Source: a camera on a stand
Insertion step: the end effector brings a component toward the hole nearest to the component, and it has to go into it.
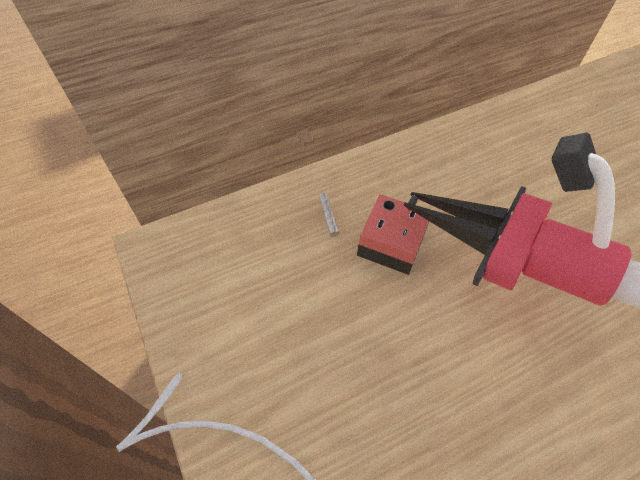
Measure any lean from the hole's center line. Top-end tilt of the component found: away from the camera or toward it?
The top end is tilted 22.3° toward the camera.
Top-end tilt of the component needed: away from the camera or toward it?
The top end needs tilting 22.3° away from the camera.
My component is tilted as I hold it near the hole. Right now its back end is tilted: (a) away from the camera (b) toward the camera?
b
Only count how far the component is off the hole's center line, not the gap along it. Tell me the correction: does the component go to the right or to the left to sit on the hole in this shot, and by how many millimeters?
To the right, 2.9 millimeters
